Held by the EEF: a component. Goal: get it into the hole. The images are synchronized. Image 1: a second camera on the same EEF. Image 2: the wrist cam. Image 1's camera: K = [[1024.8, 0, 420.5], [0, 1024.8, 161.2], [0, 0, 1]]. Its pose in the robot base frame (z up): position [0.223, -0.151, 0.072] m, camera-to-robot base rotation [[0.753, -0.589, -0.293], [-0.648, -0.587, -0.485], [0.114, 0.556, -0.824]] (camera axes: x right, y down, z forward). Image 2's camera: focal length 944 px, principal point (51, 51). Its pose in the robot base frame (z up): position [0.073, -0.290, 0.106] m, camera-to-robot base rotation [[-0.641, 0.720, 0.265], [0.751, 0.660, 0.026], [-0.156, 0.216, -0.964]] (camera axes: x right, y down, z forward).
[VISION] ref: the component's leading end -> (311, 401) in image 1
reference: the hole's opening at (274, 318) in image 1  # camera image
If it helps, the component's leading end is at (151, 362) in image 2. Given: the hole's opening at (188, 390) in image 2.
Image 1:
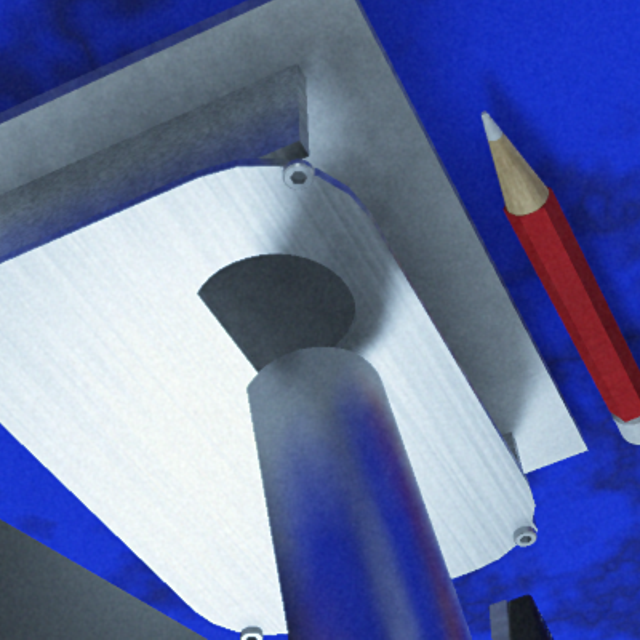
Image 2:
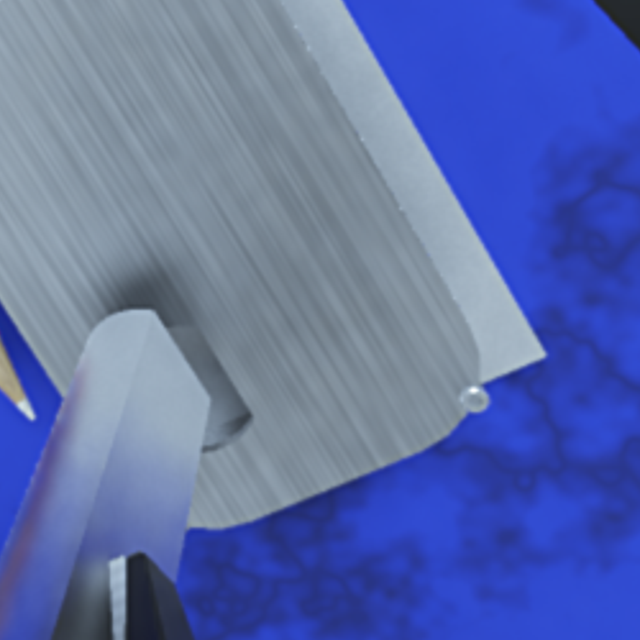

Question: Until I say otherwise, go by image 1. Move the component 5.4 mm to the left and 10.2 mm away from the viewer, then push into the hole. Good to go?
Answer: Not yet. That move goes the wrong way. Tilt the component's back end 8 degrees to the left and 6 degrees away from the viewer, pivoting on its tip. Move the component 5.4 mm to the left and 10.2 mm toward the viewer. Then push it straight in.
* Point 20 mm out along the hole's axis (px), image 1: (273, 417)
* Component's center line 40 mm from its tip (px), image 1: (365, 619)
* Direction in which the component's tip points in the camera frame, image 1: [-0.25, -0.46, 0.85]
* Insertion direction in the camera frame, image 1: [-0.11, -0.56, 0.82]
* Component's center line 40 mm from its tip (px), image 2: (95, 553)
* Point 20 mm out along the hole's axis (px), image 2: (186, 462)
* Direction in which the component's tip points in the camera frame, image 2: [0.28, -0.33, 0.90]
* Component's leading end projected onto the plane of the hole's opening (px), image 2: (153, 339)
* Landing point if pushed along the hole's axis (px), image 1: (309, 364)
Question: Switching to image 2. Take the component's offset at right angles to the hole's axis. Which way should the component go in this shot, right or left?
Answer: It should go right.
